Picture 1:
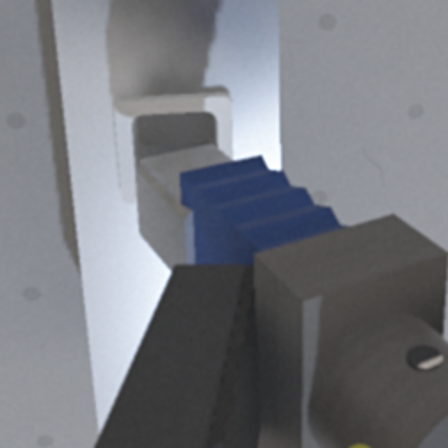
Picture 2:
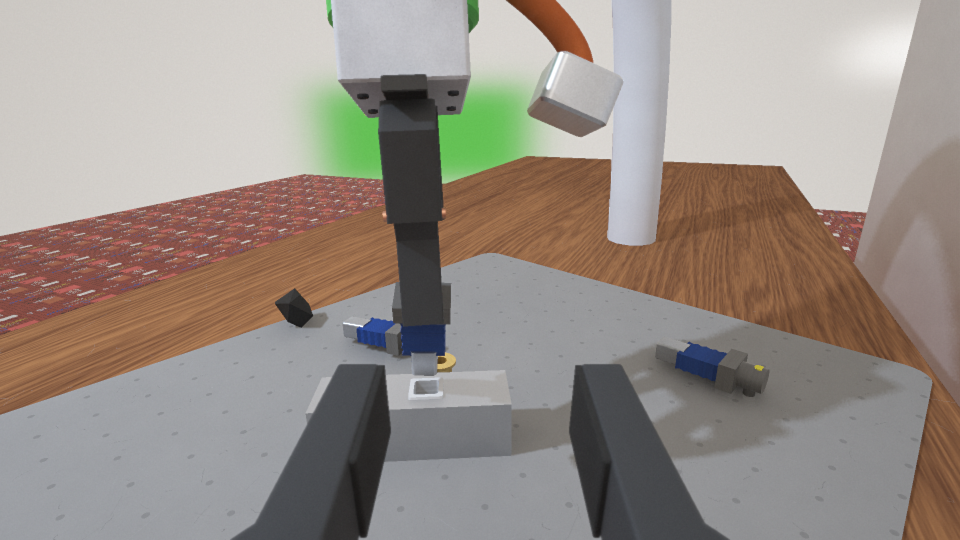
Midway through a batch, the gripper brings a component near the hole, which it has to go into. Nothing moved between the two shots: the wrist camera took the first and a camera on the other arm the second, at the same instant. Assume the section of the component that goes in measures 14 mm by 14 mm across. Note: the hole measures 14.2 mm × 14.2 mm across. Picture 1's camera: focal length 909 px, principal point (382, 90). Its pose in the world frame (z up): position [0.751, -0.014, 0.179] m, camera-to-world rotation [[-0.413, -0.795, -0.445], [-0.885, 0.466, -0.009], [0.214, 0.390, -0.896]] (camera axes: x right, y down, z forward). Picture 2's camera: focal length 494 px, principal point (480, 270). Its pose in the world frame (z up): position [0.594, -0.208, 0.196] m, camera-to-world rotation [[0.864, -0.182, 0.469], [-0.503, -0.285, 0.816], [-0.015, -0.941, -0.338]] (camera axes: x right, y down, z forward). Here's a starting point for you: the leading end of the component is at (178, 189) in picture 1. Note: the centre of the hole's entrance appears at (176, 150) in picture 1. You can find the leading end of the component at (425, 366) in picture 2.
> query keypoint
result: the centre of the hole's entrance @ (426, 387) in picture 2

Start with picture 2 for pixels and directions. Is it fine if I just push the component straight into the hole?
No. Tilt the component's tail end 22° away from the viewer, pivoting on its tip. Then slide it straight in.
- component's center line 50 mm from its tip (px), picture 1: (346, 356)
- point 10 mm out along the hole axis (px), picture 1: (177, 178)
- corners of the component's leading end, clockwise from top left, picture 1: (134, 160), (215, 143), (218, 217), (139, 237)
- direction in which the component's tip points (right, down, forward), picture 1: [-0.56, -0.30, 0.77]
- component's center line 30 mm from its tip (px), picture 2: (423, 330)
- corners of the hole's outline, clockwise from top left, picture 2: (414, 380), (439, 379), (438, 393), (412, 394)
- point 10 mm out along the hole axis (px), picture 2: (425, 372)
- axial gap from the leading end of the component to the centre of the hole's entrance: 0.014 m
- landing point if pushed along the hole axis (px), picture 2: (426, 387)
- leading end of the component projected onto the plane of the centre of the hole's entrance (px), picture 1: (177, 150)
